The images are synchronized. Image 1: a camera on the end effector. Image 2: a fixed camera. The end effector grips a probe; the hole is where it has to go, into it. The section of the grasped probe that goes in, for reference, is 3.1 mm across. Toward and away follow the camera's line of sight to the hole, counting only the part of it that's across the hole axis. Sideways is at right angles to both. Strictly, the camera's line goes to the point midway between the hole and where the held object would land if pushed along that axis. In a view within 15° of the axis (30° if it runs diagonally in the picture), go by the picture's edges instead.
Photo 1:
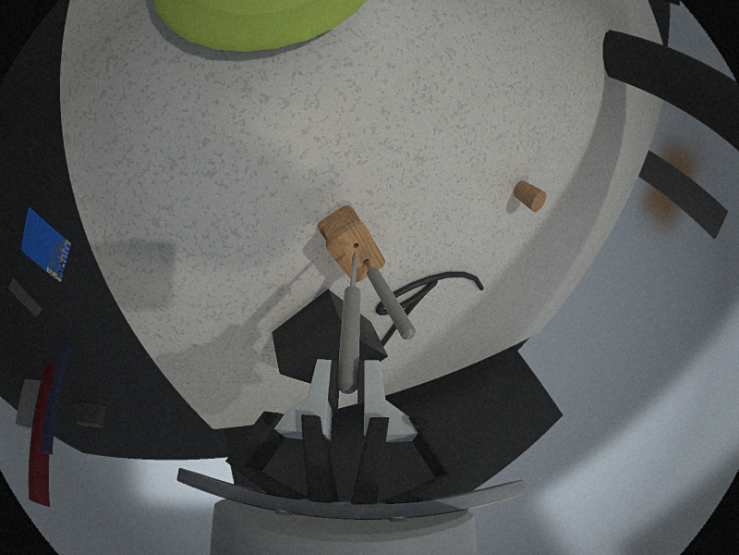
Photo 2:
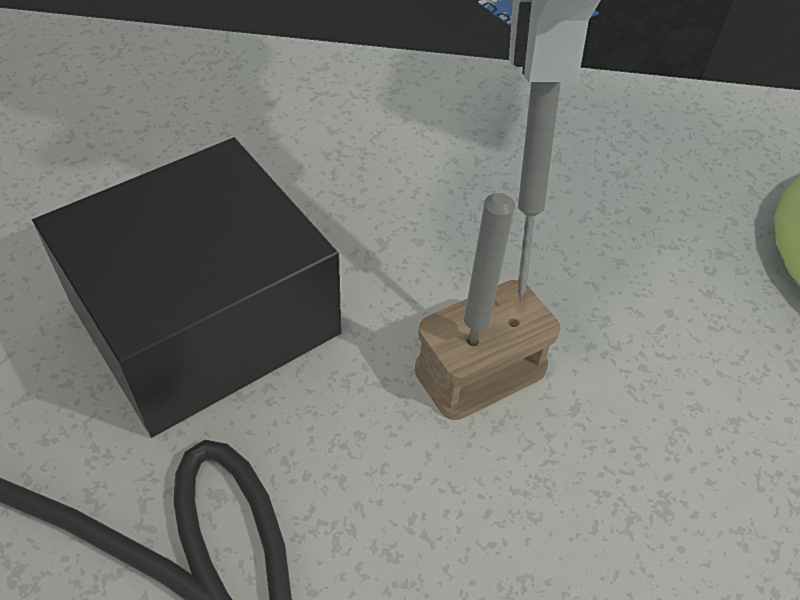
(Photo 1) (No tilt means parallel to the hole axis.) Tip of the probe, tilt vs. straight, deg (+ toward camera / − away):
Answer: -9.1°

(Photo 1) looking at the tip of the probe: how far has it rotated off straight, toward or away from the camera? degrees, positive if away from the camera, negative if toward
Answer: +9.1°

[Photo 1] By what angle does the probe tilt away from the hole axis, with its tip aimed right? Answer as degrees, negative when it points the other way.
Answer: 19.2

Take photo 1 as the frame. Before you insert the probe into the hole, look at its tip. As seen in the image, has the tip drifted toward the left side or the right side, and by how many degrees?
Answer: The right side, 19.2 degrees

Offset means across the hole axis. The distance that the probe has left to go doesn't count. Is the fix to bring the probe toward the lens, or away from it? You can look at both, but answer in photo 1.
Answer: Away from the lens, 3 mm.
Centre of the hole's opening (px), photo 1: [356, 245]
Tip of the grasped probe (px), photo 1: [355, 252]
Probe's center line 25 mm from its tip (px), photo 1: [353, 279]
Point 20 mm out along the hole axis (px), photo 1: [366, 264]
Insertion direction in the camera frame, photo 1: [-0.36, -0.64, 0.67]
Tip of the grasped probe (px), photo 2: [520, 300]
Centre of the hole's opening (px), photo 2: [513, 322]
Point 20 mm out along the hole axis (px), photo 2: [523, 286]
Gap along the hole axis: 8 mm
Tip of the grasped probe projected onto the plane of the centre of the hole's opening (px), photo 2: [516, 314]
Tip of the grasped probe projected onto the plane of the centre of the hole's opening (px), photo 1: [351, 245]
